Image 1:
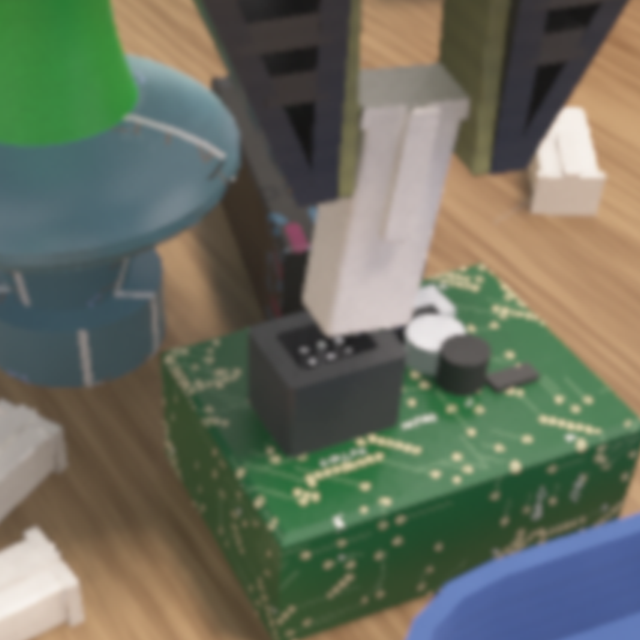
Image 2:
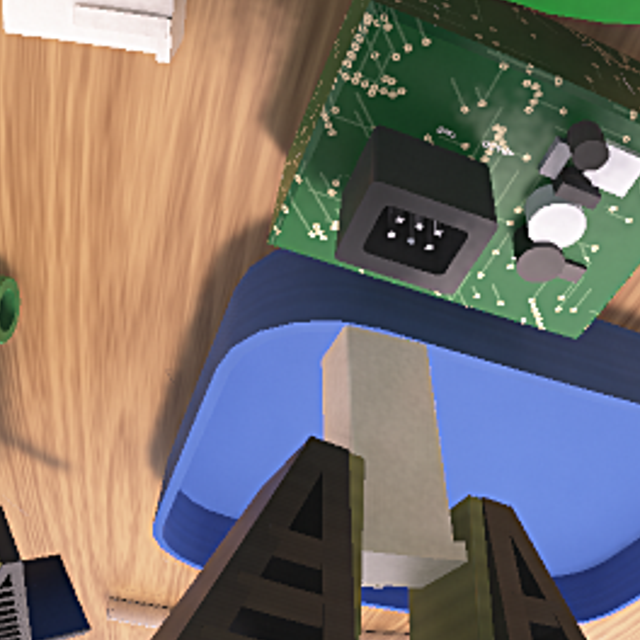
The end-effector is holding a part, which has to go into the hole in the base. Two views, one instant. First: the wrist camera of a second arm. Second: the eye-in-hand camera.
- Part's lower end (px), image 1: [355, 312]
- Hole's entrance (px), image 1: [326, 340]
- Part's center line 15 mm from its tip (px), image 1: [380, 194]
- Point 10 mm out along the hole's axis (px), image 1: [331, 274]
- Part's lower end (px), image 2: [373, 351]
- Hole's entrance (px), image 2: [415, 242]
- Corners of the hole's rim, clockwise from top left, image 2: [385, 203], [470, 232], [442, 277], [360, 250]
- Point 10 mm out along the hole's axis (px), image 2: [415, 302]
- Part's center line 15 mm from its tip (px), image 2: [383, 465]
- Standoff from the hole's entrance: 10.8 mm
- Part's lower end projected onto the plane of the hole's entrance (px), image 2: [376, 286]
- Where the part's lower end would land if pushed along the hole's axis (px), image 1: [349, 385]
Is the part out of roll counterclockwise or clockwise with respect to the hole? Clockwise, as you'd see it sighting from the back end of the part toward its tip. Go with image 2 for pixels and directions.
Clockwise
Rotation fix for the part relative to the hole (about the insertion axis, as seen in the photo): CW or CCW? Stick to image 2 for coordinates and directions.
CCW
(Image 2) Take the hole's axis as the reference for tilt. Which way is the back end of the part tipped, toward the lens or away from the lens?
Away from the lens
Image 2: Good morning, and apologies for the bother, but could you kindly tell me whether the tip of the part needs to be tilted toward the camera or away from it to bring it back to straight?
Away
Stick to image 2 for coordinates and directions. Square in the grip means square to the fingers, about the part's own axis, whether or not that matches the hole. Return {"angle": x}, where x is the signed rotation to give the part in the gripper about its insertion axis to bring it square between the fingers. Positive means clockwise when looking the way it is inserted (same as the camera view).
{"angle": 6}
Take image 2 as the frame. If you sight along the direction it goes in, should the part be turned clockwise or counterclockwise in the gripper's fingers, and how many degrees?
Clockwise, 6 degrees
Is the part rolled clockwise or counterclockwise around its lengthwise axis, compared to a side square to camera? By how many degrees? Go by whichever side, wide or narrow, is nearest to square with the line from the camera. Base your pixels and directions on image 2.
28 degrees clockwise
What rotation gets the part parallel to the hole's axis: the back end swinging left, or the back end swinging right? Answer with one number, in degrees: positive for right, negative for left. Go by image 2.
-6
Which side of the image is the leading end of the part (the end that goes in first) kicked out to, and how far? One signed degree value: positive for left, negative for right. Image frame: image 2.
6°
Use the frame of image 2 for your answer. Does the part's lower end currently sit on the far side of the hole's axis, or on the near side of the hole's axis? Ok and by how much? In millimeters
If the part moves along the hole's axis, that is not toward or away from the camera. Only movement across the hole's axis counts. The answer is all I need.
7.6 mm to the far side
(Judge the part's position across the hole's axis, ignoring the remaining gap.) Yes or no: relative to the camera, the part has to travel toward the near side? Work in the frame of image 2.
Yes
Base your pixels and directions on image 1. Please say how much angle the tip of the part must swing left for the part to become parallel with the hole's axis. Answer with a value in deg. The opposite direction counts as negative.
-6
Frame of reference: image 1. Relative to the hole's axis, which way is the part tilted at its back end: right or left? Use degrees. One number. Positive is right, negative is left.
6
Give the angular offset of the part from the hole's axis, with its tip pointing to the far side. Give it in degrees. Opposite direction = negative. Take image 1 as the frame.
-3
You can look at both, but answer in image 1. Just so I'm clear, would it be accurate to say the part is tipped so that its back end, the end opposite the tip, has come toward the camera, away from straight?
No
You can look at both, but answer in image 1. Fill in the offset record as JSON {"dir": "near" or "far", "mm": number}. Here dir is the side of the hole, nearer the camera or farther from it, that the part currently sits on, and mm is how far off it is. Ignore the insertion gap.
{"dir": "near", "mm": 8.3}
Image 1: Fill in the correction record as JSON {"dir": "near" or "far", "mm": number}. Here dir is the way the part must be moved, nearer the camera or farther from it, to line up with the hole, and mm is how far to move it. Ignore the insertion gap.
{"dir": "far", "mm": 8.3}
